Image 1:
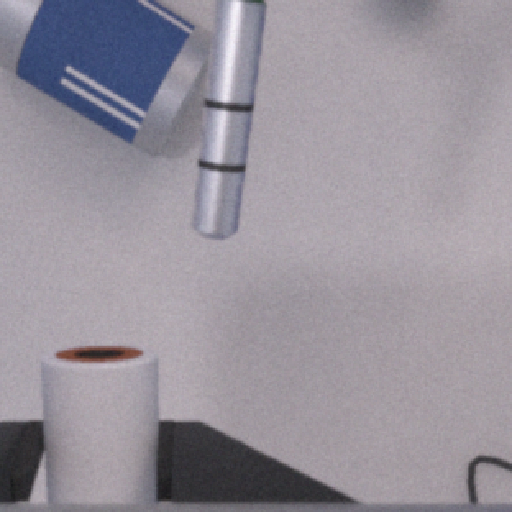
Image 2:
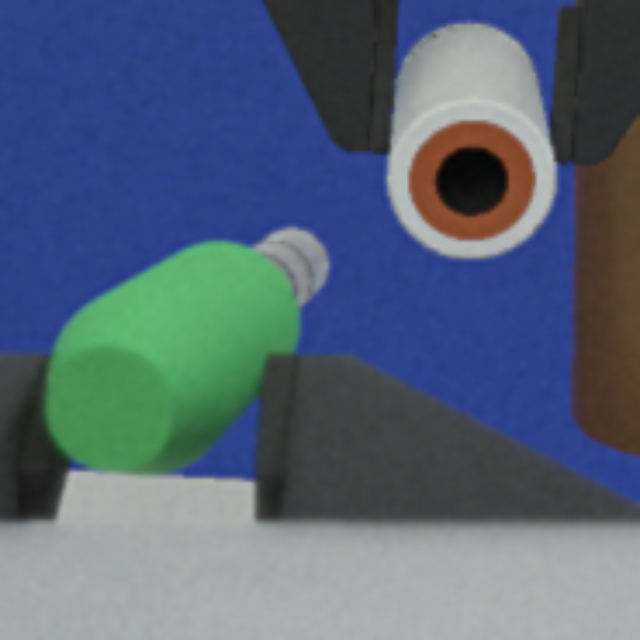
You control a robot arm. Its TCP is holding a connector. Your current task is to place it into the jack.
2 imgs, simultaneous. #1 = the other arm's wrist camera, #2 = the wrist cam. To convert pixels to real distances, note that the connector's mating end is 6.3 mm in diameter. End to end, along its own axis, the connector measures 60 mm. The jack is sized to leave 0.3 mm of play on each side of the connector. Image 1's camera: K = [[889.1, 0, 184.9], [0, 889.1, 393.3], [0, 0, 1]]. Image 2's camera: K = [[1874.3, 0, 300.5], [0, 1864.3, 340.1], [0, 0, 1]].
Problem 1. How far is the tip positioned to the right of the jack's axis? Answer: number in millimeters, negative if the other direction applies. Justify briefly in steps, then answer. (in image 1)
Tip at (213, 235), jack at (99, 353)
Gap along the axis ≈ 15.5 mm
Pushed straight in, it lands at (213, 348)
Its miss has a component of 114.3 px right
Scale that way ≈ 7.28 px/mm
Offset = 114.3 / 7.28 = 15.7 mm
Final answer: 15.7

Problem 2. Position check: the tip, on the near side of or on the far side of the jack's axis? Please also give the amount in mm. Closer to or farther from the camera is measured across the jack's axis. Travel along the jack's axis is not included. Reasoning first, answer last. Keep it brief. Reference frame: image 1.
Image 1: tip at (213, 235), jack at (99, 353)
Image 2: tip at (294, 263), jack at (471, 181)
Let g be the gap along the axis, d the offset away from image 1's camera, and s the offset to the right in image 1
s ≈ 15.7 mm
In image 1 it looks 15.7 mm out along the axis: 0.98 g + 0.18 d - 0.01 s = 15.7
In image 2 it looks 6.2 mm out along the axis: 0.29 g + 0.95 d - 0.09 s = 6.2
Solving: g = 15.6 mm, d = 3.3 mm
Final answer: 3.3 mm to the far side

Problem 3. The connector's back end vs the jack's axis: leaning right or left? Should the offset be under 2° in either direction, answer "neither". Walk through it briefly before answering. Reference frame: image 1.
Tip at (213, 235)
20 mm back along its center line: (232, 79)
If it were straight, that would be at (213, 79)
The difference has a component of 16.5 px right
At about 7.78 px/mm, that's 16.5 / 7.78 = 2.1 mm
Its back end leans asin(2.1 / 20) = 6° that way, so its tip points left
Final answer: right

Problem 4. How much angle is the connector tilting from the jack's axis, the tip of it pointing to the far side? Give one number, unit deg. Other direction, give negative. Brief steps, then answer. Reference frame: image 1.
If it were straight, the connector would be seen about 87° from end-on
It's seen about 76° from end-on
Its back end leans 87 - 76 = 11° to the near side, so its tip points to the far side
Final answer: 11
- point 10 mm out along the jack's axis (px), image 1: (97, 279)
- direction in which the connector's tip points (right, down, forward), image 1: [-0.10, 0.91, 0.40]
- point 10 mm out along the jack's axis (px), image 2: (473, 213)
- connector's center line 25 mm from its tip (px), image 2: (235, 309)
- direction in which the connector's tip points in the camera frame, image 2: [0.17, -0.18, 0.97]
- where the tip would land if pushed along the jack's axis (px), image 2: (305, 210)

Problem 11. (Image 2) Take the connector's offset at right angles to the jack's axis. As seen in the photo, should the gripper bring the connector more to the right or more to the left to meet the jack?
It should bring it more to the right.

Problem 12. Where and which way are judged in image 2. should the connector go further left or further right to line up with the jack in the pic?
further right

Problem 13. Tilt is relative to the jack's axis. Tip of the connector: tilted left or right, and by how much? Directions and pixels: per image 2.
Right by 7°

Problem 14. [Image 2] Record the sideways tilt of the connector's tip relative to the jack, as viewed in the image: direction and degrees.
Right, 7°
